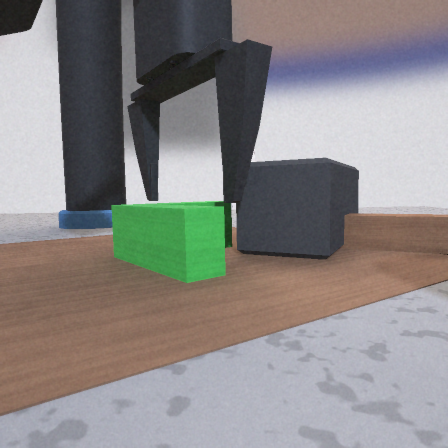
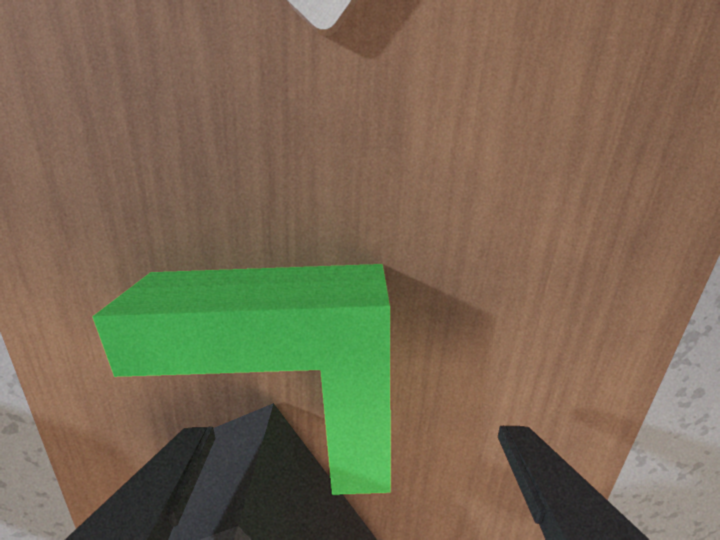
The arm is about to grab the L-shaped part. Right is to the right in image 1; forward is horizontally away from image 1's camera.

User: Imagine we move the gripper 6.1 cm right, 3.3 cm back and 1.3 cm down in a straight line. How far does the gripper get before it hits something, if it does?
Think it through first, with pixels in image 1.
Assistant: Path of the gripper's tip: (185, 201) to (284, 222)
Height above the table: 3.3 cm to 2.1 cm
After 4.0 cm, a finger hits the L-shaped part at (201, 201).
Answer: About 4.0 cm
